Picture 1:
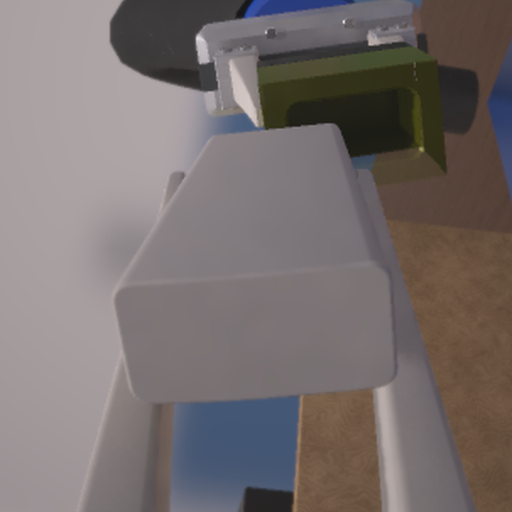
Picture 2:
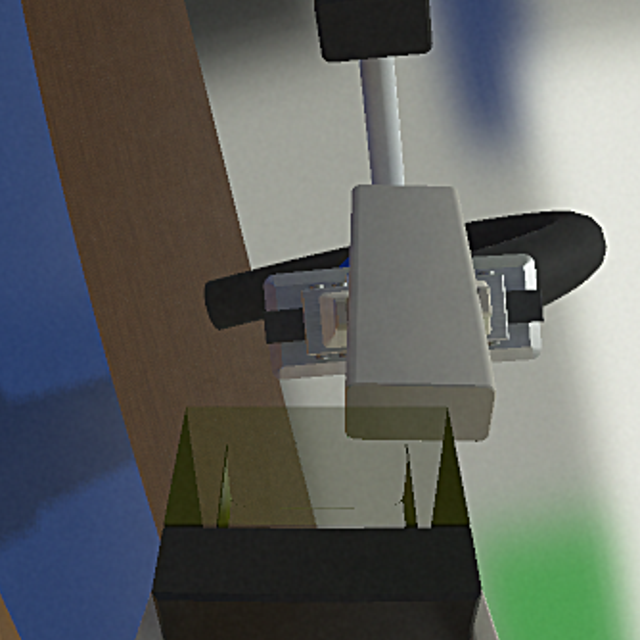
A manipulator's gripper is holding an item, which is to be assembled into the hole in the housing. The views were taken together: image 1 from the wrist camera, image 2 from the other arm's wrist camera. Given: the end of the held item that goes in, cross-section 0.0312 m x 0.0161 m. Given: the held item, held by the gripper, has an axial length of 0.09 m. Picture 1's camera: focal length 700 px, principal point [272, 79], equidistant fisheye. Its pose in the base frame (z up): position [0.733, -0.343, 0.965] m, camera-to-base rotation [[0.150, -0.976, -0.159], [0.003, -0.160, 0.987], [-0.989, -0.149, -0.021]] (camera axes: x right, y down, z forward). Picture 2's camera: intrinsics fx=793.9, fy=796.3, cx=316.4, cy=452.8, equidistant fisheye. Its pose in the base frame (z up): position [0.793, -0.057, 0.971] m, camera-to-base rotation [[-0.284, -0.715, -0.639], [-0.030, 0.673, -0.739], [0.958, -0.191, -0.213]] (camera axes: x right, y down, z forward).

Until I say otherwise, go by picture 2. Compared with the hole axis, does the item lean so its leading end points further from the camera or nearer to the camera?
Further
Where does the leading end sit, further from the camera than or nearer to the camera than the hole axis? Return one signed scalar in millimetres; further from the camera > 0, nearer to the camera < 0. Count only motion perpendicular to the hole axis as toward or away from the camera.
2.3
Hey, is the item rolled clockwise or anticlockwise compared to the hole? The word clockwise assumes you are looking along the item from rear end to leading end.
Clockwise
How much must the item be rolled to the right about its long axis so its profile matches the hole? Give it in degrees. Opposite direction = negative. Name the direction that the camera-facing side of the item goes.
2
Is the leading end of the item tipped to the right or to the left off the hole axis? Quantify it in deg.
3 deg left
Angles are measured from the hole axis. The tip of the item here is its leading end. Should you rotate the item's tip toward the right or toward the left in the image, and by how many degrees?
Toward the right, 3°
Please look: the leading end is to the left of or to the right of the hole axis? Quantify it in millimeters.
21.3 mm right
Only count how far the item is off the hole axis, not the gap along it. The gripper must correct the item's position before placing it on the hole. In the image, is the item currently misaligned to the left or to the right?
To the right
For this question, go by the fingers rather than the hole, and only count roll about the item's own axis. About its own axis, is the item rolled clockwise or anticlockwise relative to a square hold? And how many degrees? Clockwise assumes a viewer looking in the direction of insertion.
6 deg anticlockwise
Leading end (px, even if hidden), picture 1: [276, 162]
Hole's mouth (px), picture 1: [356, 131]
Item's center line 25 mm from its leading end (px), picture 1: [273, 190]
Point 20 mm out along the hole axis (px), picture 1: [368, 152]
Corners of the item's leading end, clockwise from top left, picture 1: [208, 137], [337, 123], [343, 187], [216, 199]
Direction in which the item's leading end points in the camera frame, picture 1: [0.03, -0.10, 0.99]
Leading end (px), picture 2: [419, 414]
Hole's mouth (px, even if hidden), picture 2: [316, 470]
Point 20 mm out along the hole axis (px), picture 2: [316, 405]
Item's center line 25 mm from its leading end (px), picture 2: [414, 341]
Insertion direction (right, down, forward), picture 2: [0.00, 0.67, -0.75]
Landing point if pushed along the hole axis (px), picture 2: [428, 470]
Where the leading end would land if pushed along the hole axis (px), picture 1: [274, 144]
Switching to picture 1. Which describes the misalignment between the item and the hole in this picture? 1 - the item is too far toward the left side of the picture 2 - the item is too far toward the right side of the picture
1
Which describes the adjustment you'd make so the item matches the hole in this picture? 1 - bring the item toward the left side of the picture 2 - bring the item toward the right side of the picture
2
